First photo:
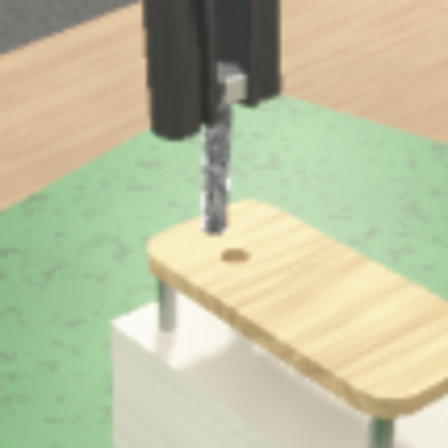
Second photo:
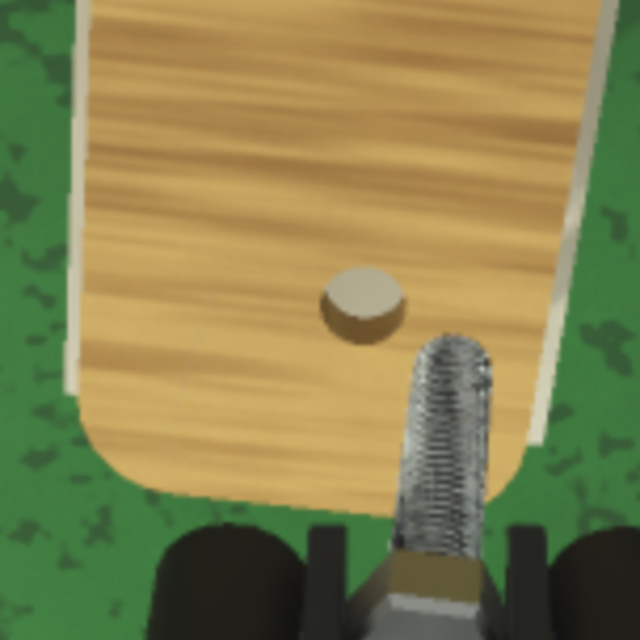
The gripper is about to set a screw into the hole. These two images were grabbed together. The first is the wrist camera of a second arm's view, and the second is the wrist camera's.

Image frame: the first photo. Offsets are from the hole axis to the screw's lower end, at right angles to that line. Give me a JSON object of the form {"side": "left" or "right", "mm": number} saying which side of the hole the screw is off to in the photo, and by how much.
{"side": "left", "mm": 4.8}

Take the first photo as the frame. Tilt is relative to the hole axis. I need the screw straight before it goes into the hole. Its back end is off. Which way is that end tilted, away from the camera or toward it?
Away from the camera.

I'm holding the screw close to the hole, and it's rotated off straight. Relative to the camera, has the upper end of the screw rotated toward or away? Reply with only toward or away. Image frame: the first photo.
away

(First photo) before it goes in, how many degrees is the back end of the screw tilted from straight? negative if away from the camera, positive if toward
-3°

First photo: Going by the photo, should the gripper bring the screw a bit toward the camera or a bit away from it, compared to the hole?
A bit away from the camera, 5.0 mm.

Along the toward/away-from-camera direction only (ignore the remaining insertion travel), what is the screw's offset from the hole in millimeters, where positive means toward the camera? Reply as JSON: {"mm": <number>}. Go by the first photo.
{"mm": 5.0}

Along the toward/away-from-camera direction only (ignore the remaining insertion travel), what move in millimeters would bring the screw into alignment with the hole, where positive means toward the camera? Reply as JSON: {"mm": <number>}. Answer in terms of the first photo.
{"mm": -5.0}
